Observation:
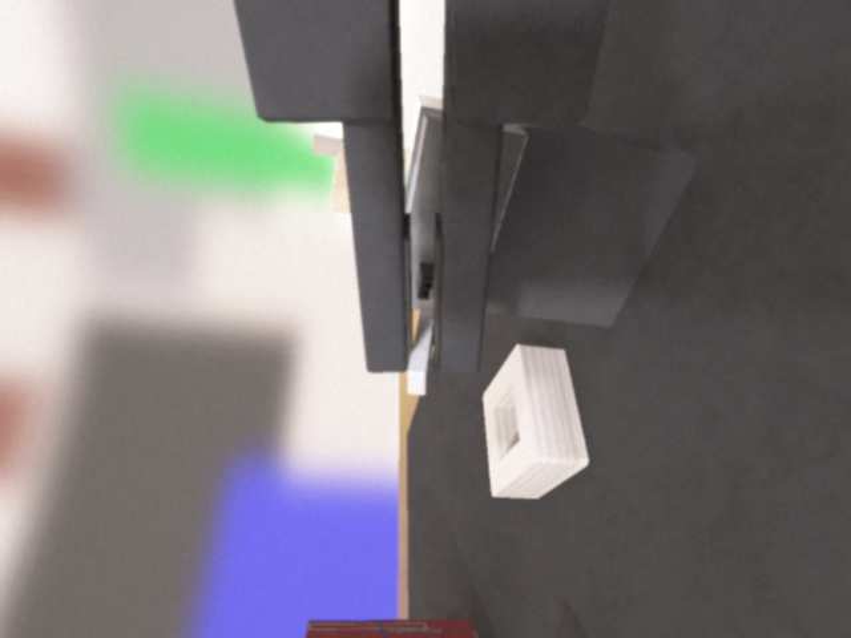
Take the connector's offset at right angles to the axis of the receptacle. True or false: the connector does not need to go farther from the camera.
False
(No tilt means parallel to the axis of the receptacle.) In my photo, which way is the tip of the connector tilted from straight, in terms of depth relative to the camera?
Away from the camera
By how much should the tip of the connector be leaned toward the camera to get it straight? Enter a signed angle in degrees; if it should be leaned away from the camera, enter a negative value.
3°
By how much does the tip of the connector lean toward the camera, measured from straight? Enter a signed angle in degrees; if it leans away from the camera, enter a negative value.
-3°
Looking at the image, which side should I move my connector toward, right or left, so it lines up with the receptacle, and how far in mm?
Left, 1.1 mm
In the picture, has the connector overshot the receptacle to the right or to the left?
It has overshot to the right.
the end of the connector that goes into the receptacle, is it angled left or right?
right
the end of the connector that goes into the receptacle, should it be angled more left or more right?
left
